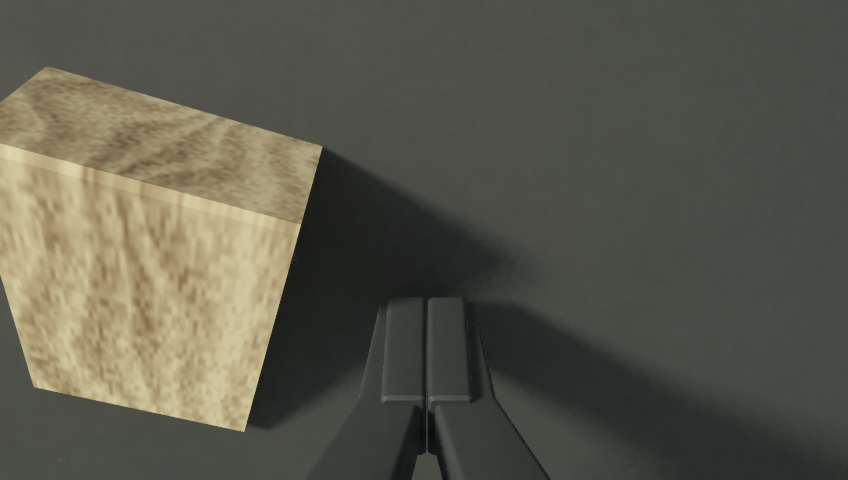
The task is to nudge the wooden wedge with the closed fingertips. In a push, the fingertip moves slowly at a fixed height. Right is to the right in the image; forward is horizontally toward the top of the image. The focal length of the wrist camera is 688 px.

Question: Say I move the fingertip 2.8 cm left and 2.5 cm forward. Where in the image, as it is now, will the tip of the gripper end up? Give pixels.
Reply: [250, 205]

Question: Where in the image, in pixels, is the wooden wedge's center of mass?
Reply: [155, 263]

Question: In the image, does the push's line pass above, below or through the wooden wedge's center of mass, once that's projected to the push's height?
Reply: Above it

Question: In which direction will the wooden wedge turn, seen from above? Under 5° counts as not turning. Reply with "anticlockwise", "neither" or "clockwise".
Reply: anticlockwise
